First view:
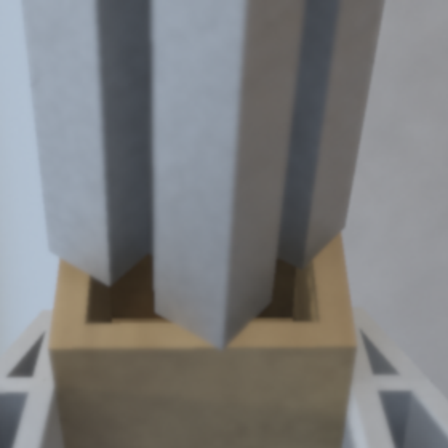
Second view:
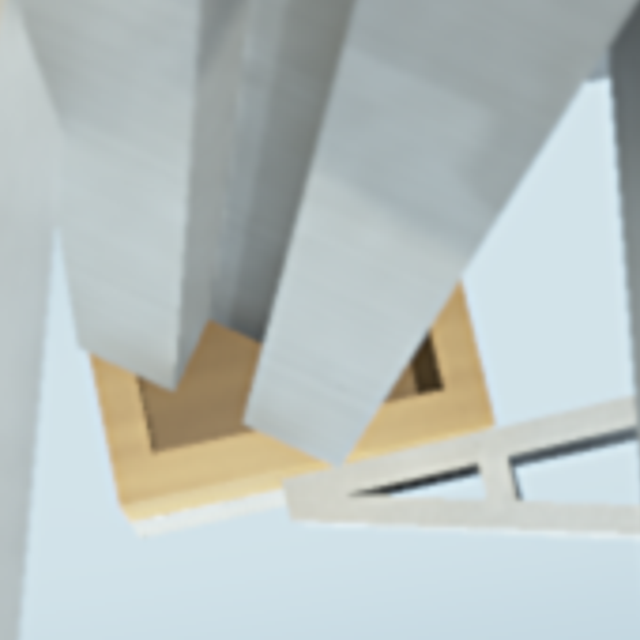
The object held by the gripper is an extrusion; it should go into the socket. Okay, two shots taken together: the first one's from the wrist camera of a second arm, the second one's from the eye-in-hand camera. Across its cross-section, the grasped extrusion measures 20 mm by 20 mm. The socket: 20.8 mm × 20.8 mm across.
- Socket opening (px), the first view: (201, 245)
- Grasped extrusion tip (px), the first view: (198, 239)
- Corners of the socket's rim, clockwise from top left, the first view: (99, 179), (303, 177), (319, 322), (84, 323)
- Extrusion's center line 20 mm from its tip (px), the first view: (205, 53)
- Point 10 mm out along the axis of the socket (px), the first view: (201, 159)
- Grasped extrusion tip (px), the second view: (268, 278)
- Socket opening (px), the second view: (267, 276)
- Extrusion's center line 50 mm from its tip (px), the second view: (312, 95)
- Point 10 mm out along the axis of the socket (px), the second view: (269, 254)
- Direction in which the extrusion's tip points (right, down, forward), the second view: [-0.05, 0.28, 0.96]
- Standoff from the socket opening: 0.8 mm
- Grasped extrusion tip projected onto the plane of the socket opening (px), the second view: (268, 280)
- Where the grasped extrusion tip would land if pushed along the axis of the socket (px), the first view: (198, 245)
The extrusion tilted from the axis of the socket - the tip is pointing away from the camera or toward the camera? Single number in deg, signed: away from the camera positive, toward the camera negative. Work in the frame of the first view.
2.1
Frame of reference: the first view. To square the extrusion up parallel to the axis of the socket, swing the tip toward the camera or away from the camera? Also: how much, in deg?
Toward, 2.1°
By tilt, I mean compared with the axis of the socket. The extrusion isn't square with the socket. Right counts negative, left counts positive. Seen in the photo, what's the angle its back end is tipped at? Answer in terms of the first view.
-1.9°
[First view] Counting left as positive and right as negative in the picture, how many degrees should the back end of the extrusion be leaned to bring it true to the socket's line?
1.9°
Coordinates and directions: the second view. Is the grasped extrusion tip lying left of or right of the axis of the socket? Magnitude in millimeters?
0.0 mm
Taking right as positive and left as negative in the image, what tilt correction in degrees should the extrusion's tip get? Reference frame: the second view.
1.7°
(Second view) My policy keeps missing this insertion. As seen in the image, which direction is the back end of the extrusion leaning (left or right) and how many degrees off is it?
Right, 1.7 degrees
